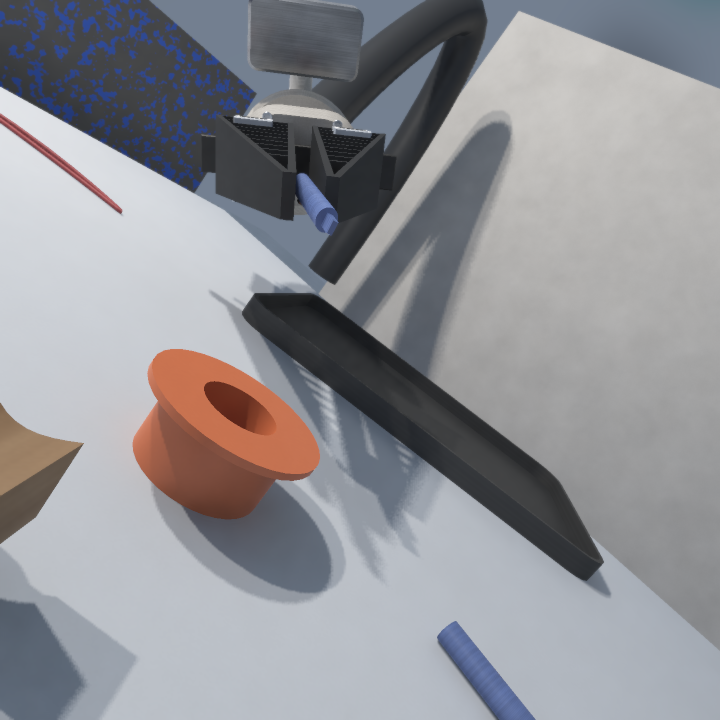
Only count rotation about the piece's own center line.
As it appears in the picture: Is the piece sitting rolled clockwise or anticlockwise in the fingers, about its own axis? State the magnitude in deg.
23° clockwise

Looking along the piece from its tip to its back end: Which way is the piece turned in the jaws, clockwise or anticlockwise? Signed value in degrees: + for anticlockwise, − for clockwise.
-23

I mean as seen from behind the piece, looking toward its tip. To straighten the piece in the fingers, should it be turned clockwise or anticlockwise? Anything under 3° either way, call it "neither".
clockwise
